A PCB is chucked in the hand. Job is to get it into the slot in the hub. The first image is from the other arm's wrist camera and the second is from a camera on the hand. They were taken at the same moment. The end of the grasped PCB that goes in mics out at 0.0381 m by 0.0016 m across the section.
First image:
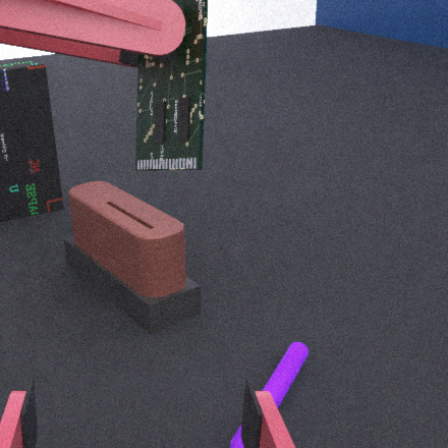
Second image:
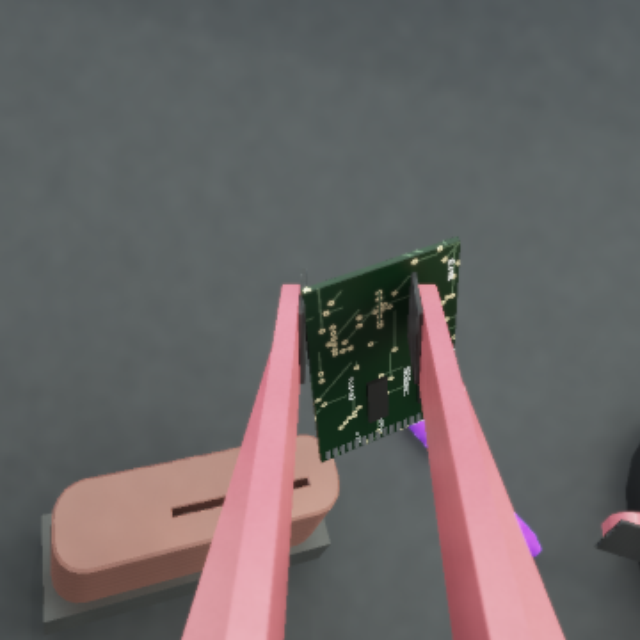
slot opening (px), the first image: (128, 213)
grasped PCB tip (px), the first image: (166, 170)
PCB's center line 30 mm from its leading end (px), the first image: (168, 87)
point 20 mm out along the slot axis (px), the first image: (125, 170)
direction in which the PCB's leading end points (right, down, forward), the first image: [-0.02, 0.99, 0.11]
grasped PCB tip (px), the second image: (386, 432)
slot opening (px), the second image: (243, 496)
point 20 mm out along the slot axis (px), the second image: (257, 467)
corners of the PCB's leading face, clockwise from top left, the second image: (319, 458), (447, 404), (450, 409), (321, 463)
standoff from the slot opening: 0.029 m
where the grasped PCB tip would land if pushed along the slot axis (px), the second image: (355, 474)
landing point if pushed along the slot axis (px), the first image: (169, 240)
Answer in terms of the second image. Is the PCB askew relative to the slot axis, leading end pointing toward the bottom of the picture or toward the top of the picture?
down
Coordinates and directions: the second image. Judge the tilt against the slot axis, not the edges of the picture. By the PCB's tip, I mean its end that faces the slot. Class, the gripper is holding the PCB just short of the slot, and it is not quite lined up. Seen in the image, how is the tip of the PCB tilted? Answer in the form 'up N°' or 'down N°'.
down 10°
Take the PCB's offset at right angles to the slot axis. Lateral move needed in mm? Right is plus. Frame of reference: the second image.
-32 mm
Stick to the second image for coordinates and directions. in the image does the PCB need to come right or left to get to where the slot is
left
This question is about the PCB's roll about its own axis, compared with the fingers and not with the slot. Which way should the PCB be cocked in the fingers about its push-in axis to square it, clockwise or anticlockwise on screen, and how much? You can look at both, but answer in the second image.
clockwise, 23°
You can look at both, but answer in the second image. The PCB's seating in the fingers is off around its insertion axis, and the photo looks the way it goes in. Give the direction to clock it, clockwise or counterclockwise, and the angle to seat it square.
clockwise, 23°
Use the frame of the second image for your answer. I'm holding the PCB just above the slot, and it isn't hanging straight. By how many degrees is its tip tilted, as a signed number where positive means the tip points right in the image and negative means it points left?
19°
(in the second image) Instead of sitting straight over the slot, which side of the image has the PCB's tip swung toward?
Right
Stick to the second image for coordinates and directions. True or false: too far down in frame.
False
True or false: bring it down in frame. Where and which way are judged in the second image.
True
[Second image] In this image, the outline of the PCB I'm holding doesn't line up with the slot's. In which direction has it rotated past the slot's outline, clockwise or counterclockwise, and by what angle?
Counterclockwise, 4°.
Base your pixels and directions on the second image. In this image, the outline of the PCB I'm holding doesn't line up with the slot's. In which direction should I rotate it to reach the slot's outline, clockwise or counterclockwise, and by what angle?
Clockwise, 4°.
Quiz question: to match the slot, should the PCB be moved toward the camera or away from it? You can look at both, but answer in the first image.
Away from it
